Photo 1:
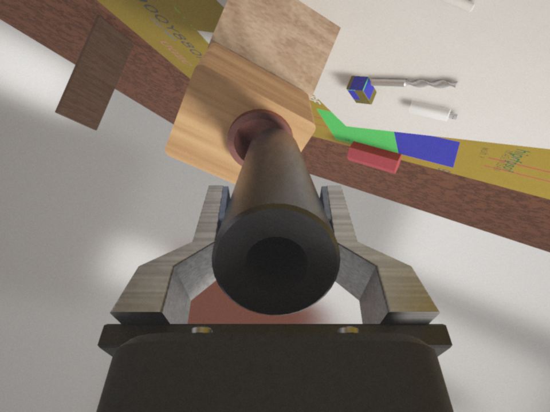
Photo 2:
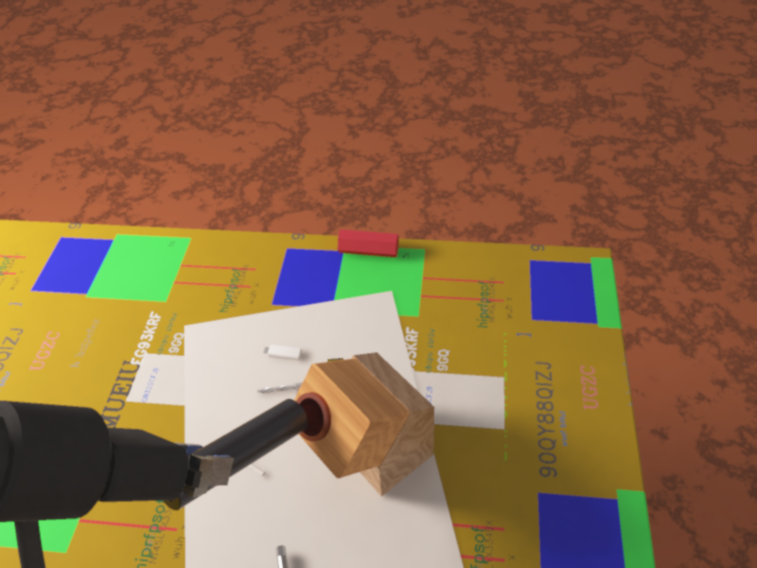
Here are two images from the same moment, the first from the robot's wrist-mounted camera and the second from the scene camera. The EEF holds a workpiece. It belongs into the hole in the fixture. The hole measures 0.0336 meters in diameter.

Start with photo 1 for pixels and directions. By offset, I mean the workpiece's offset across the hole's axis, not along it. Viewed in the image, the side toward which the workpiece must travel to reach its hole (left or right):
Left

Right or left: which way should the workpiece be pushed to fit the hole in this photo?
It should be pushed to the left.

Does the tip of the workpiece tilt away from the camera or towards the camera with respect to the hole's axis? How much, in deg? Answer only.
Away, 18 degrees

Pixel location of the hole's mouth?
(260, 143)

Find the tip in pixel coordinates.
(273, 154)

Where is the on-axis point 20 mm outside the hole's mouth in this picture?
(259, 160)

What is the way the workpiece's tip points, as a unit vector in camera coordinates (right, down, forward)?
[-0.01, -0.36, 0.93]

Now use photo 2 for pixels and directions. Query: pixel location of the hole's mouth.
(310, 417)

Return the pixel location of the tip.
(294, 415)

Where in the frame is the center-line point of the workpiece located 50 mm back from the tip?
(250, 442)

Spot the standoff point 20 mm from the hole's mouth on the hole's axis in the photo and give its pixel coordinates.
(293, 420)

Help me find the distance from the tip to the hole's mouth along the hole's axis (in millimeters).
10 mm

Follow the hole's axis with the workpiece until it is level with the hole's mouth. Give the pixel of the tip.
(303, 413)

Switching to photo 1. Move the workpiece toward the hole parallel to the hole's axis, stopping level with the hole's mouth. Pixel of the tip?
(273, 145)
